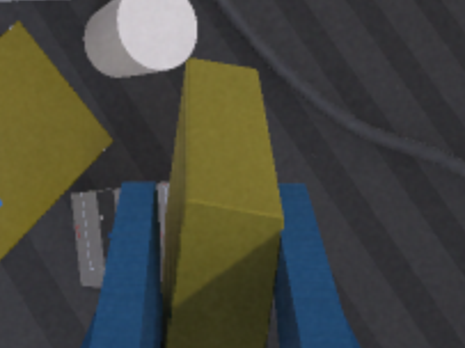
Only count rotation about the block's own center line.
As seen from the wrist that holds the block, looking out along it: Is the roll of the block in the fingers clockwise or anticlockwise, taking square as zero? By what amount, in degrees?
clockwise, 10°
